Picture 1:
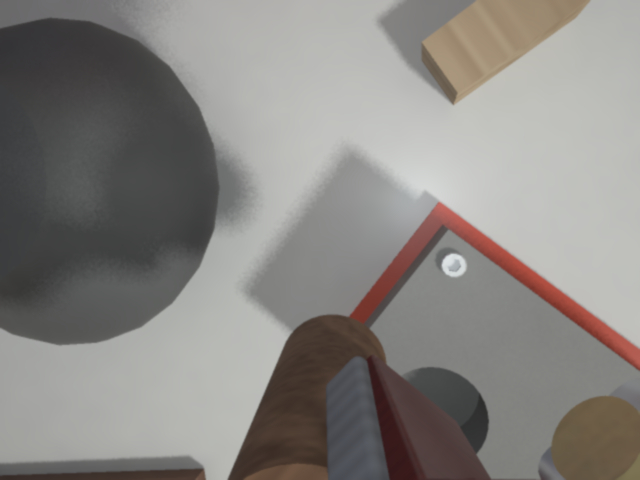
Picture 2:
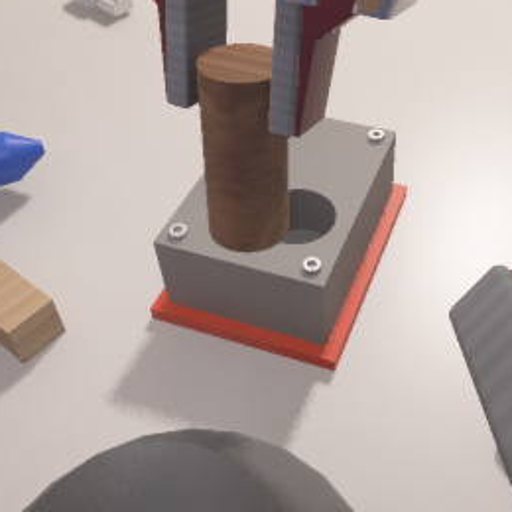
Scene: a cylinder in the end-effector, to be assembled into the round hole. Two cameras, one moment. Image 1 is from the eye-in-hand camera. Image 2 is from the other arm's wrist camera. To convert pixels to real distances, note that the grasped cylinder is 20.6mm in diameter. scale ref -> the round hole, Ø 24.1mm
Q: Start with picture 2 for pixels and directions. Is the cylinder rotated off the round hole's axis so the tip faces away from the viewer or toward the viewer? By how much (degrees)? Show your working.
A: If it were straight, the cylinder would be seen about 45° from end-on
It's seen about 52° from end-on
Its tail end leans 52 - 45 = 7° away from the viewer, so its tip points toward the viewer
So: toward, 7 degrees
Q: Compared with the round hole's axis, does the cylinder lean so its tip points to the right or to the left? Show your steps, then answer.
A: Tip at (248, 227)
30 mm back along its center line: (245, 127)
If it were straight, that would be at (236, 136)
The difference has a component of 8.9 px to the right
At about 4.28 px/mm, that's 8.9 / 4.28 = 2.1 mm
Its tail end leans asin(2.1 / 30) = 4° that way, so its tip points to the left
So: left
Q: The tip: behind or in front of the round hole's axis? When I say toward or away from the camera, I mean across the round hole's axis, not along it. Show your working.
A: Picture 2: tip at (248, 227), round hole at (296, 215)
Picture 1: tip at (333, 365), round hole at (433, 418)
Let g be the gap along the axis, d the offset away from picture 2's camera, and s the offset to the right in picture 2
s ≈ -13.7 mm
In picture 2 it looks -2.2 mm out along the axis: 0.72 g + 0.7 d + 0.03 s = -2.2
In picture 1 it looks -18.2 mm across the axis (right is positive): 0.97 d - 0.26 s = -18.2
Solving: g = 19.3 mm, d = -22.4 mm
So: in front
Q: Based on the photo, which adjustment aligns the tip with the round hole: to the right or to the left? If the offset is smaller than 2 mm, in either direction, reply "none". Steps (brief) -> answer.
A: Tip at (248, 227), round hole at (296, 215)
Gap along the axis ≈ 19.4 mm
Pushed straight in, it lands at (255, 276)
Its miss has a component of 47.1 px to the left
Scale that way ≈ 3.44 px/mm
Offset = 47.1 / 3.44 = 13.7 mm
So: right
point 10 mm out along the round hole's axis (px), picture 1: (434, 439)
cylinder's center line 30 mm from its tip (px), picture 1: (319, 457)
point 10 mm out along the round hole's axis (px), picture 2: (295, 191)
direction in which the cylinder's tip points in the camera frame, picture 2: [-0.04, 0.81, 0.58]
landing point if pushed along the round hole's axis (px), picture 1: (347, 338)
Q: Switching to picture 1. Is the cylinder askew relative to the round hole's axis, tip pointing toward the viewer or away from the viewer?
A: toward
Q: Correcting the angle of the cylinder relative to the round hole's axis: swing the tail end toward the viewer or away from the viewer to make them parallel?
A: toward
